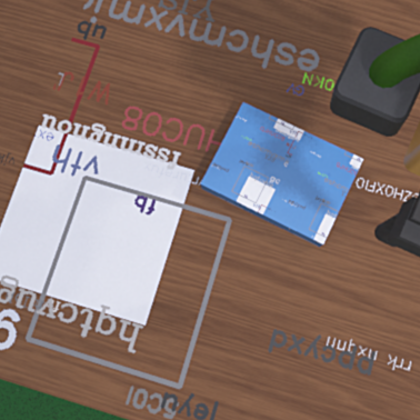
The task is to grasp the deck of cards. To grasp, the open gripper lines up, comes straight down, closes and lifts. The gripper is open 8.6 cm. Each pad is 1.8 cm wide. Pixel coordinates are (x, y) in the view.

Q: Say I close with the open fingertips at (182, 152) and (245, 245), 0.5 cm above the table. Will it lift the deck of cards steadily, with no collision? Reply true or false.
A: false
